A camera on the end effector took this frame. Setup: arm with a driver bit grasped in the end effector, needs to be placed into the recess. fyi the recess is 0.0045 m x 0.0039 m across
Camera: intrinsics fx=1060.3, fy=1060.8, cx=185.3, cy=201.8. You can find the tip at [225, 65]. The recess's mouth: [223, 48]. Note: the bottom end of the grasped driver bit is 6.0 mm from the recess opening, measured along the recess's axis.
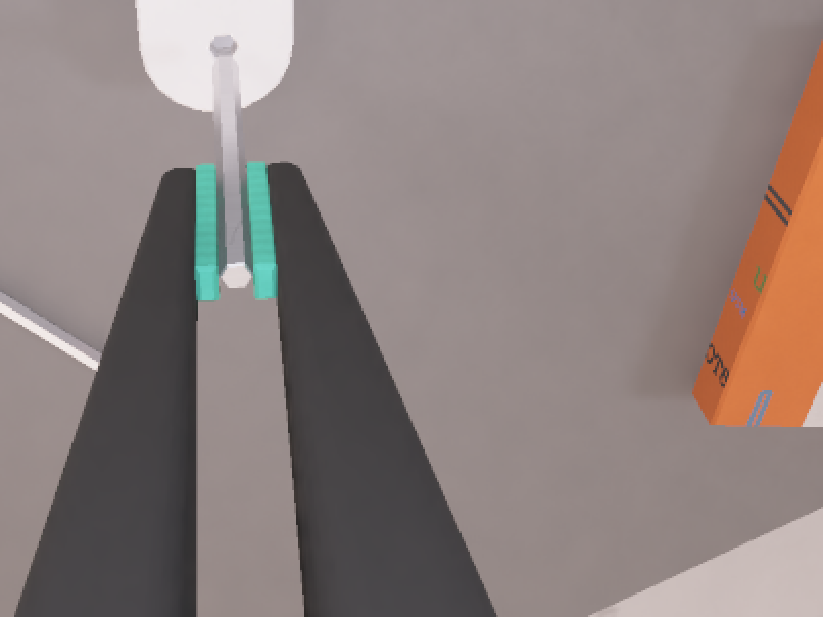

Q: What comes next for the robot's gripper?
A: It's lined up and straight, so slide it straight in.
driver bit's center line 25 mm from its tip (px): [229, 150]
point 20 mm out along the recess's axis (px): [225, 110]
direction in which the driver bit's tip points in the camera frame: [0.01, -0.54, 0.84]
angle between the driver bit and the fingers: 2 degrees
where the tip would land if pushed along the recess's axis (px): [224, 48]
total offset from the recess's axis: 0.2 mm
